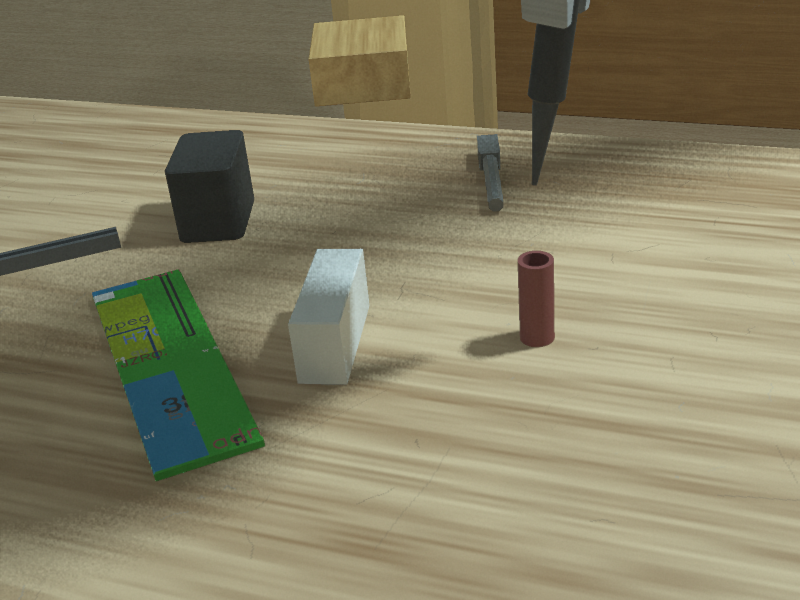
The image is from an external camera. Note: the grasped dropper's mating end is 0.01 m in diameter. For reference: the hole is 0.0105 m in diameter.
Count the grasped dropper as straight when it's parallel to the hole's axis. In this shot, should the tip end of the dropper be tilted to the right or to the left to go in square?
It should be tilted to the right.
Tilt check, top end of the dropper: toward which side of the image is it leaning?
Right
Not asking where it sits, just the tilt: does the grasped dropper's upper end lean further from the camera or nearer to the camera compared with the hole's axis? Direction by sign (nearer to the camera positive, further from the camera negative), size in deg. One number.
-1
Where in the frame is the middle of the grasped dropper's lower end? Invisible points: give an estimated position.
[534, 184]
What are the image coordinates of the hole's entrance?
[535, 259]
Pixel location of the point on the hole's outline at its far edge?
[535, 252]
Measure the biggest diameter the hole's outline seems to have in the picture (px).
27
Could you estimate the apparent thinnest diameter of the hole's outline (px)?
14
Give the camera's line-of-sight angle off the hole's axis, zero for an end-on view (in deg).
59
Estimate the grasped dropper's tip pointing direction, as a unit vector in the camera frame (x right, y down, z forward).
[-0.06, 0.85, 0.53]
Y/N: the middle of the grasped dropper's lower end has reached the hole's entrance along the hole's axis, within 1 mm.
No
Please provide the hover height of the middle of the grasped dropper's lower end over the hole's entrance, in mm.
33
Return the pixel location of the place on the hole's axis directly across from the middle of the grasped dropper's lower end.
[534, 184]
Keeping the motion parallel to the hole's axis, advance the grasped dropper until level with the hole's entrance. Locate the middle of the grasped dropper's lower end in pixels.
[535, 259]
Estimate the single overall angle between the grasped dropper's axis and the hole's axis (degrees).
8
